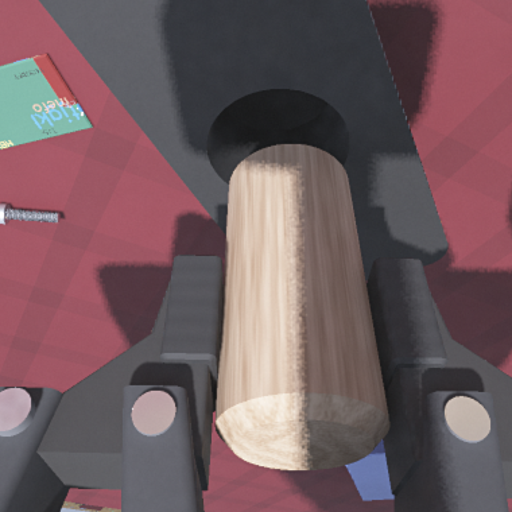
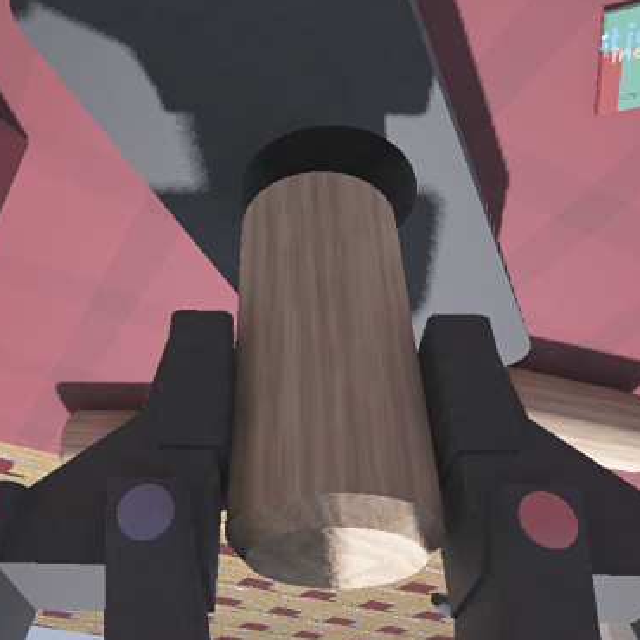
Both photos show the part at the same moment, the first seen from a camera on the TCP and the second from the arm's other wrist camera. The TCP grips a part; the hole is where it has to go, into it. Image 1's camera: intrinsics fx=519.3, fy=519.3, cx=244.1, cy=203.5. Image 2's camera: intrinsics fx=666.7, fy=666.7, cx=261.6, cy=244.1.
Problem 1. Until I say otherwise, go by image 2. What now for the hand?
Move the part 2.0 mm away from the viewer. Then push it straight in.

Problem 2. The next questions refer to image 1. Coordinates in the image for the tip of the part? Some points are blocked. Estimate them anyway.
(288, 181)

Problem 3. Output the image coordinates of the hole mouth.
(277, 149)

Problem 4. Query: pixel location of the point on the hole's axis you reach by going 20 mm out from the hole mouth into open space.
(281, 233)

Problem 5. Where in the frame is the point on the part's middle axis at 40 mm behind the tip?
(300, 410)

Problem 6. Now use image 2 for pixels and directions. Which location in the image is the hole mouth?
(326, 197)

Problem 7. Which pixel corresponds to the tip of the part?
(317, 219)

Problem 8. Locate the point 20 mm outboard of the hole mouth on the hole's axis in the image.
(334, 306)

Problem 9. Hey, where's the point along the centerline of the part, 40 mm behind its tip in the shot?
(332, 513)

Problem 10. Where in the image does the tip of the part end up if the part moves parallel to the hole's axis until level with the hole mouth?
(316, 187)

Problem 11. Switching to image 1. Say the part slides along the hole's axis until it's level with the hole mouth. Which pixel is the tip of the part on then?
(286, 157)
